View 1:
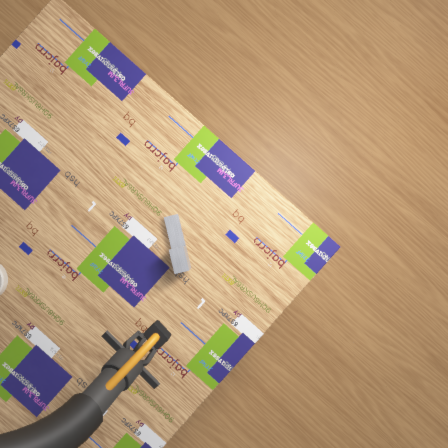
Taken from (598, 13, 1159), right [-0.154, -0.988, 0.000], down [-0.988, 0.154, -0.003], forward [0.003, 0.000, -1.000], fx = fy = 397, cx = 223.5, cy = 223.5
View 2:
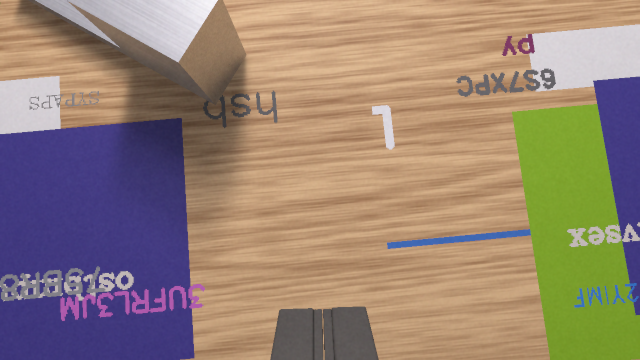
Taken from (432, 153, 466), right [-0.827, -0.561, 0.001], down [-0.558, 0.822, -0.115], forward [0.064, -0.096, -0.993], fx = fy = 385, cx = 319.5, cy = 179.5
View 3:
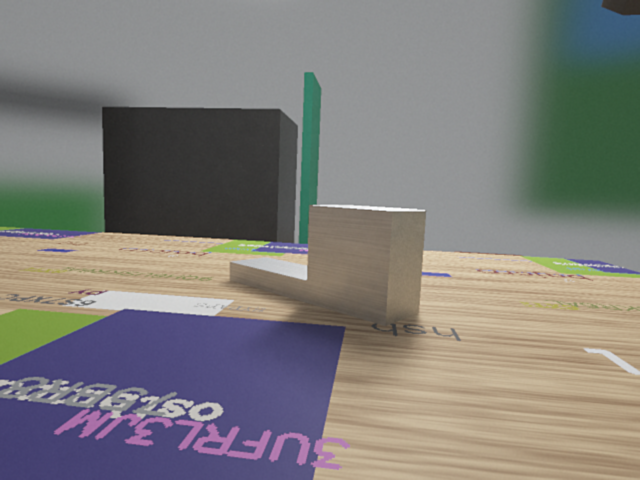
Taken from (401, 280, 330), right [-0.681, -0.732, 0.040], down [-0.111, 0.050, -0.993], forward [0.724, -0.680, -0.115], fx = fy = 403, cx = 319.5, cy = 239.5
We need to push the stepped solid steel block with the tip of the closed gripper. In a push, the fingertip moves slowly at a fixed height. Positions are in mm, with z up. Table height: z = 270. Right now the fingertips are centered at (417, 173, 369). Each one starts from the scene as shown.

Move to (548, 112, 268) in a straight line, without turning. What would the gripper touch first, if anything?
The stepped solid steel block

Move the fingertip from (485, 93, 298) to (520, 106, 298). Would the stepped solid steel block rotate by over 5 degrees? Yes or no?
No

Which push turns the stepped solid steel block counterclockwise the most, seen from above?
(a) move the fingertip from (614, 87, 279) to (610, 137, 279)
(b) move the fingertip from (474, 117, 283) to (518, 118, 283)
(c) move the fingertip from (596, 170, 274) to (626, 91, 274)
(a)

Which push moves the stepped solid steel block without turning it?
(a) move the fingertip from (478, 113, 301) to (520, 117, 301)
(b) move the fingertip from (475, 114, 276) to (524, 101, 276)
(a)

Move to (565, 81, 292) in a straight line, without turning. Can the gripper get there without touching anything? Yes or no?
No
